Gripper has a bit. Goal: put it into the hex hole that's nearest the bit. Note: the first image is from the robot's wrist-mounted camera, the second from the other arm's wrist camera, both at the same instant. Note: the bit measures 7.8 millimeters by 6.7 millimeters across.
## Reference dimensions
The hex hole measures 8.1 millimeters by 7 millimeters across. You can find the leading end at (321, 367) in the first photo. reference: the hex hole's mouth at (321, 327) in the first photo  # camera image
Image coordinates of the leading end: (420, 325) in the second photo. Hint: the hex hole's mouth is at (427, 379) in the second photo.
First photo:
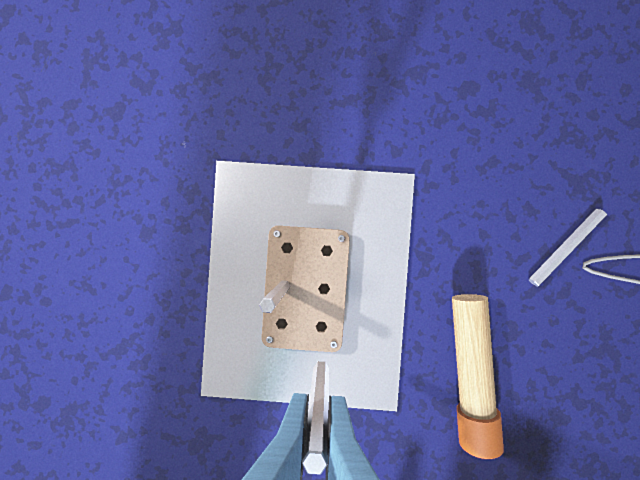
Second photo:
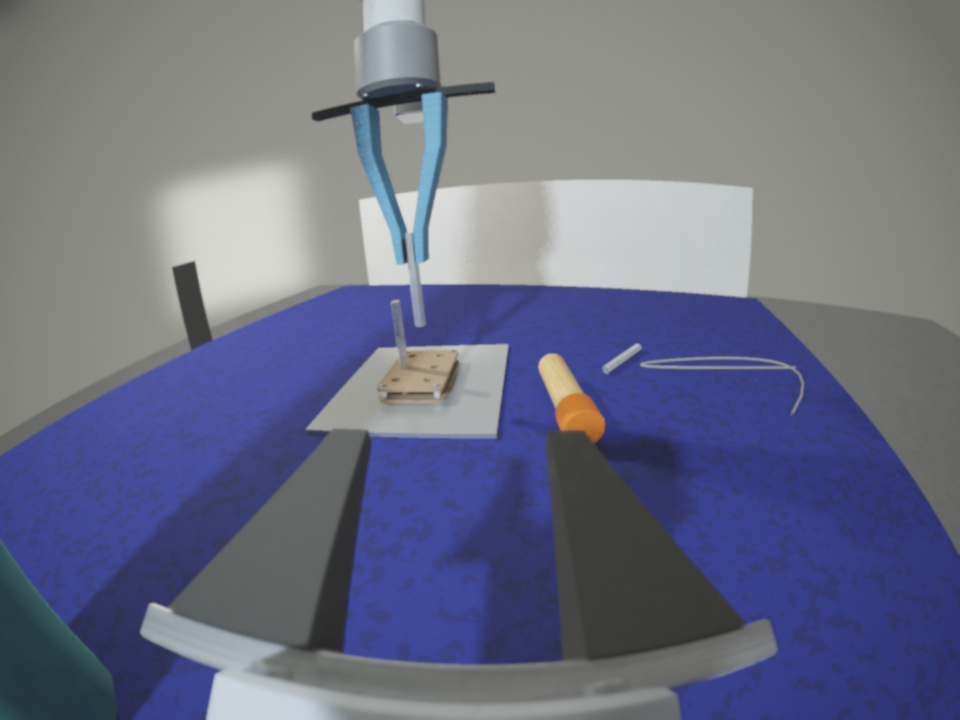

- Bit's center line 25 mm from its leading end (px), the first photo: (319, 393)
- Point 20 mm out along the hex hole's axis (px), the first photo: (320, 337)
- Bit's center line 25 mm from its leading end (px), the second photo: (416, 290)
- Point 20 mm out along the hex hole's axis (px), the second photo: (424, 354)
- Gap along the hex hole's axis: 44.9 mm
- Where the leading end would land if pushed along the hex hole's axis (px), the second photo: (427, 383)
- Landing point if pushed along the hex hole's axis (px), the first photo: (323, 337)

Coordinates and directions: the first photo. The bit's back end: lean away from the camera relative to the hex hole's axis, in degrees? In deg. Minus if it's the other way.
0

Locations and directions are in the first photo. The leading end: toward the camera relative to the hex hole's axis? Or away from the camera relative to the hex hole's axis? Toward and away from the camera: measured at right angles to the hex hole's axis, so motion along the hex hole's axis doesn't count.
Away

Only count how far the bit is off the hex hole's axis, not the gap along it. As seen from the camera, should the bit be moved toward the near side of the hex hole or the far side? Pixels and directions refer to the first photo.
near

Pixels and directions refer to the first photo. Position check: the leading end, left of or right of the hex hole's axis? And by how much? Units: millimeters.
Right, 1.5 mm

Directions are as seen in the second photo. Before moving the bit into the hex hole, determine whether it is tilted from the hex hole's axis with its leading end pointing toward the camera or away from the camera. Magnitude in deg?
0°
